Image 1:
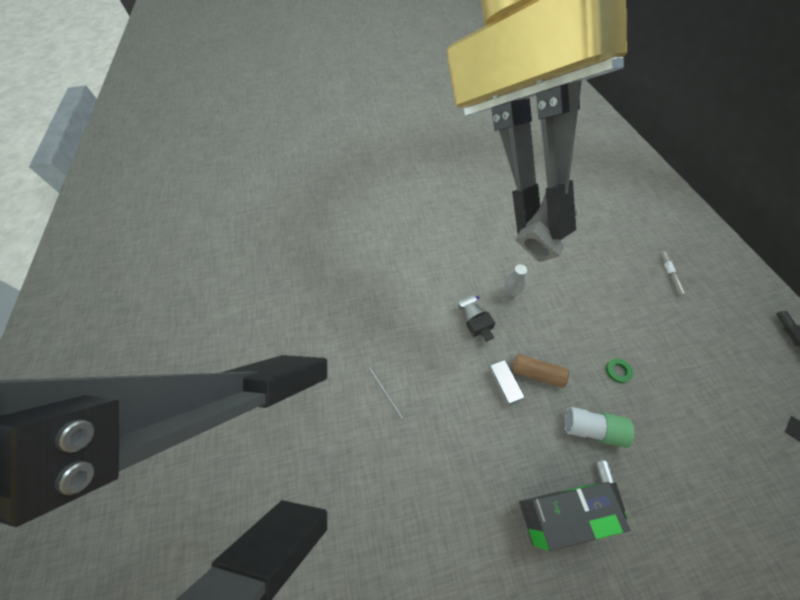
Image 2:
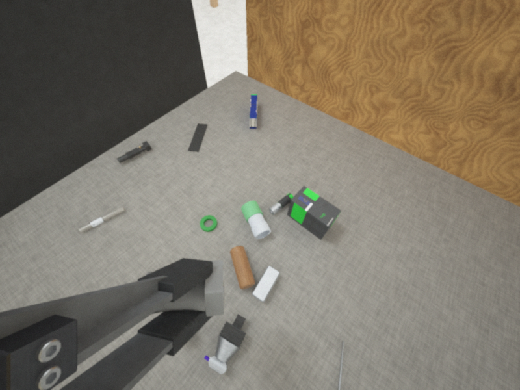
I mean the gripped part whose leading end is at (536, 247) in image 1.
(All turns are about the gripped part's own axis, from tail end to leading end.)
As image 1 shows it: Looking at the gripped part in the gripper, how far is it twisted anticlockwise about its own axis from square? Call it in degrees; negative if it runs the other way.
24
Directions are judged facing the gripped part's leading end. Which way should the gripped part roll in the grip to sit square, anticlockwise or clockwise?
Clockwise
